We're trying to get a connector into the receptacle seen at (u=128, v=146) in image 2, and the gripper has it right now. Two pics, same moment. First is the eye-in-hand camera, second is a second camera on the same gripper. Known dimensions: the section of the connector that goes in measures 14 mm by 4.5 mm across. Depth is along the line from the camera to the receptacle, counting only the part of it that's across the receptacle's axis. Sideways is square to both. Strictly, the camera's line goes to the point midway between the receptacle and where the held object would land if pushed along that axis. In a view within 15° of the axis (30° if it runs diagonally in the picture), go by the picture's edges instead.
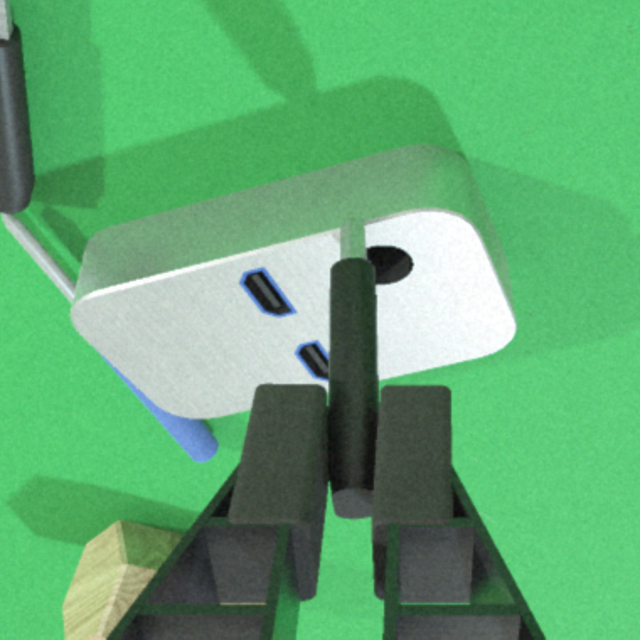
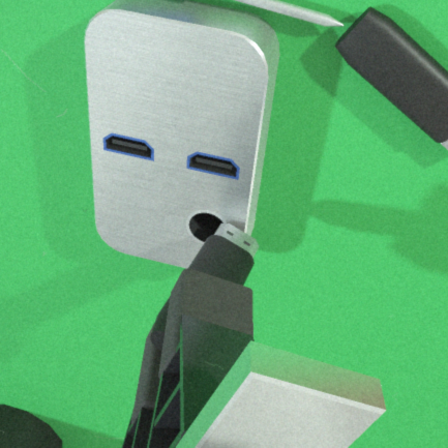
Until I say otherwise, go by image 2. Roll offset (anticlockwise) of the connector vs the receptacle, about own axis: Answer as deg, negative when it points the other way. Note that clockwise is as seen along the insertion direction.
-18.4
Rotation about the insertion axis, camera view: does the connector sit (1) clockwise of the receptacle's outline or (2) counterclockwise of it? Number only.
1
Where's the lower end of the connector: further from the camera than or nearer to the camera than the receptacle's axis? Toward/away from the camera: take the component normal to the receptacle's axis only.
Further
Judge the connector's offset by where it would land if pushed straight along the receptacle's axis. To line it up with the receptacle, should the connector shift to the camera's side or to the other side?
the camera's side
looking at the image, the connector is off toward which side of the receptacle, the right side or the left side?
the right side
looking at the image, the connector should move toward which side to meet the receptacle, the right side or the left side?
the left side
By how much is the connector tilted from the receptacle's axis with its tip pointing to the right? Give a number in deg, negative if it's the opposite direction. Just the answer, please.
+6.0
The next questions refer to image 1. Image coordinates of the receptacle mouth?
[317, 362]
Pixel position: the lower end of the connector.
[353, 240]
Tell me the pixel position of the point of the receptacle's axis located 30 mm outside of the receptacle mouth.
[315, 488]
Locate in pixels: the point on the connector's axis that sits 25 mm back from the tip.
[354, 359]
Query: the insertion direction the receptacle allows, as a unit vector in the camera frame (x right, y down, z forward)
[-0.08, -0.75, 0.66]
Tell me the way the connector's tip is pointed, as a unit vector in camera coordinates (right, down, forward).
[-0.06, -0.82, 0.57]
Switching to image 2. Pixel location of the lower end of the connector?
[239, 235]
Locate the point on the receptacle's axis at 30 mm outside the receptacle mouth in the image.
[84, 202]
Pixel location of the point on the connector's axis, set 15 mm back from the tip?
[223, 263]
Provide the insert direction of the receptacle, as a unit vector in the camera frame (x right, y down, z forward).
[0.21, -0.56, 0.80]
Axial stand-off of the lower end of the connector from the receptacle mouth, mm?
1.9 mm
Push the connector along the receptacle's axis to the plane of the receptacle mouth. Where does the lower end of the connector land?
[241, 231]
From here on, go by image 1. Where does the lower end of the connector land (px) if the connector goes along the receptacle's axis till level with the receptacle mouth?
[353, 232]
